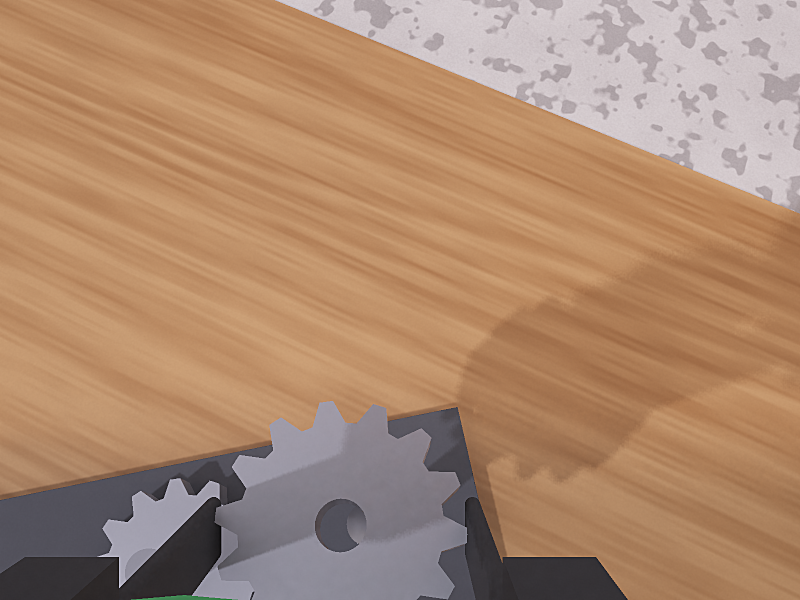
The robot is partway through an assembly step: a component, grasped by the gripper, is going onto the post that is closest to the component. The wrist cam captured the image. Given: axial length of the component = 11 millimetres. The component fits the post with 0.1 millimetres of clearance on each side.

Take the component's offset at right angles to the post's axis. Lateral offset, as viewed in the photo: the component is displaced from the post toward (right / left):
Left

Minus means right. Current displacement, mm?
3.9 mm

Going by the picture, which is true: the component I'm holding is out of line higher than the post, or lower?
lower
